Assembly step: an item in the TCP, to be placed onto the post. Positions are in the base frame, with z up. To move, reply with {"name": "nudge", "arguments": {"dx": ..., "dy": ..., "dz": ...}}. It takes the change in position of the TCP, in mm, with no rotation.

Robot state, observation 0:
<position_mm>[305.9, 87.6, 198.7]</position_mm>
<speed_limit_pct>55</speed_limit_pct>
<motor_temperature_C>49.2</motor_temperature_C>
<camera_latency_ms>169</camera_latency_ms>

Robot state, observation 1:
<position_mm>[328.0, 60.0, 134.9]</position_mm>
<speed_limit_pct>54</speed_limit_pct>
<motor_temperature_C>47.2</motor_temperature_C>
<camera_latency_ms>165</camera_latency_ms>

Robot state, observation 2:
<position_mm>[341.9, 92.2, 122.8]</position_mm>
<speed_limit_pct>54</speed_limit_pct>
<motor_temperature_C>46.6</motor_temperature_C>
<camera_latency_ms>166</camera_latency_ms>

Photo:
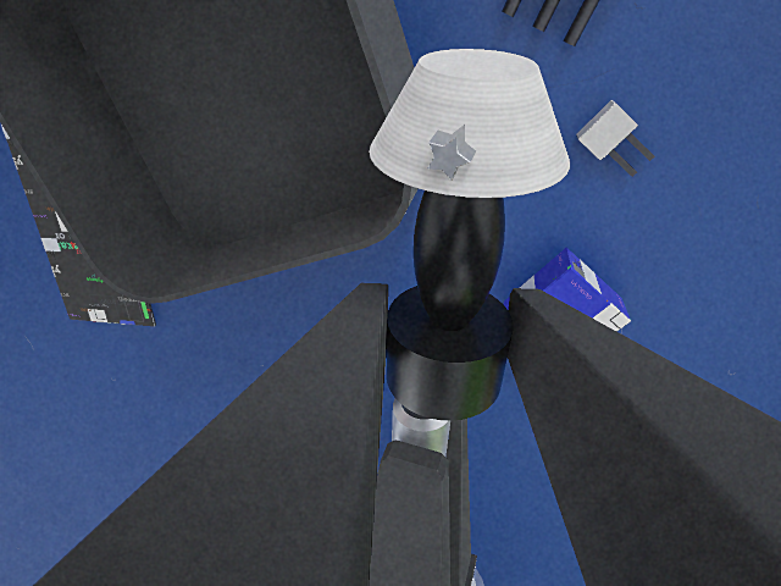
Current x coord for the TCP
341.9 mm
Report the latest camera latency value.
166 ms
